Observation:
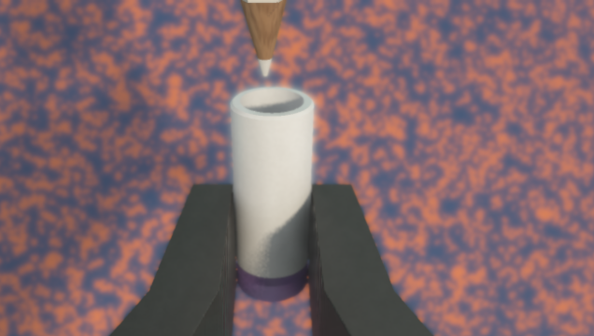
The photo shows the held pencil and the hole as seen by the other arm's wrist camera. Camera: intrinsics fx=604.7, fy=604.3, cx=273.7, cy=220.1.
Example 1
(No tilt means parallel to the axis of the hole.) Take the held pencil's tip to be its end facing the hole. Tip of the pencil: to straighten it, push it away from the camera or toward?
Toward

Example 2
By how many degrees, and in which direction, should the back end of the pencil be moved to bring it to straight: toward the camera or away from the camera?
3°, away from the camera

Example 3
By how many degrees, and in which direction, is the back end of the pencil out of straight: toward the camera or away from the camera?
3°, toward the camera

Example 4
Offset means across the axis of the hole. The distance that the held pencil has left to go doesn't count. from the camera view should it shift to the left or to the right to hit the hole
to the right

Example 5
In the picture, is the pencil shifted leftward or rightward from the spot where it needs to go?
It's shifted leftward.

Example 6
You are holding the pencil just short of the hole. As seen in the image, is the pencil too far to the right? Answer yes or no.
No

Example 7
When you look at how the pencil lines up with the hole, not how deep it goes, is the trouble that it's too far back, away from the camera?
No

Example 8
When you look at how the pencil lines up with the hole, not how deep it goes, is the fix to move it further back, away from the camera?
Yes
